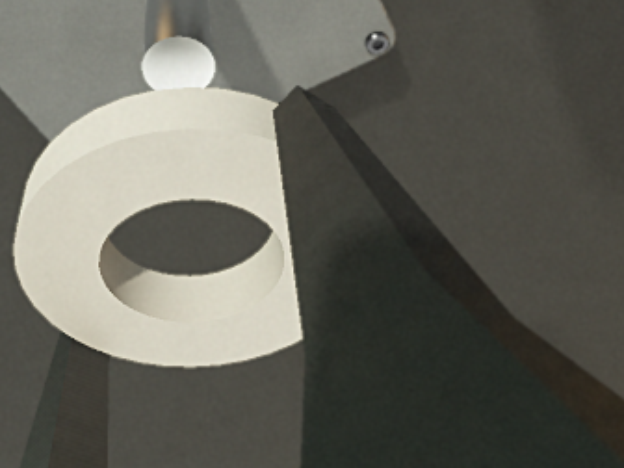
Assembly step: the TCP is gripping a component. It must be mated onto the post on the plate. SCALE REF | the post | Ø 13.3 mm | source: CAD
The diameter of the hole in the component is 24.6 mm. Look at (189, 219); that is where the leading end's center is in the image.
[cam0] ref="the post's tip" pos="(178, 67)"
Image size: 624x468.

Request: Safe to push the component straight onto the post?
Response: Yes. It's lined up and straight, so guide it straight on.
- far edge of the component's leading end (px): (191, 320)
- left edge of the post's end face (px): (142, 68)
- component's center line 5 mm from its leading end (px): (190, 246)
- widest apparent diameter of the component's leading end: 332 px
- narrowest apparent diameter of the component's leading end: 232 px
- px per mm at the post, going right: 5.4
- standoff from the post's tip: 37.6 mm
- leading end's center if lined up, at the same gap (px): (180, 216)
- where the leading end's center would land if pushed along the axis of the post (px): (185, 70)
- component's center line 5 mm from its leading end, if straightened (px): (190, 246)
